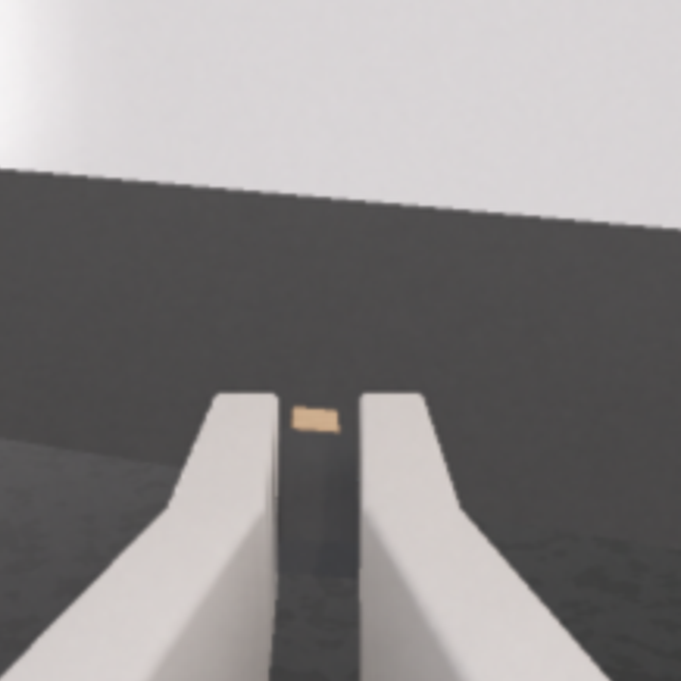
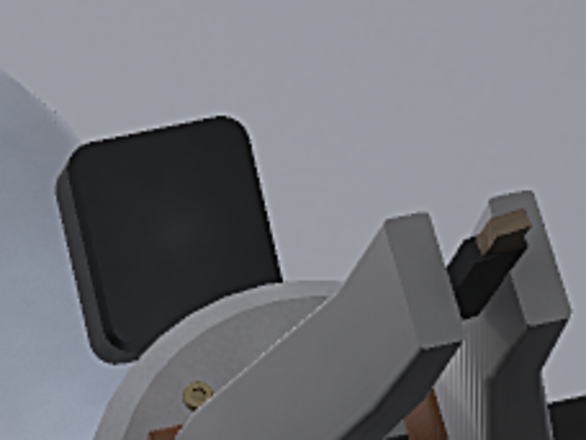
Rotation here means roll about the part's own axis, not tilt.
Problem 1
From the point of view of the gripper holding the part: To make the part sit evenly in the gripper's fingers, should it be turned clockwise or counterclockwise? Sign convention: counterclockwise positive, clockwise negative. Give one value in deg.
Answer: 6

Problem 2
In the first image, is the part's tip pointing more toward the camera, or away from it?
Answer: Away

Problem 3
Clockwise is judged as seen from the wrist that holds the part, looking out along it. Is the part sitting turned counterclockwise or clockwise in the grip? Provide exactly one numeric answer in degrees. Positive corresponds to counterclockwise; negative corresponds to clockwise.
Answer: -6
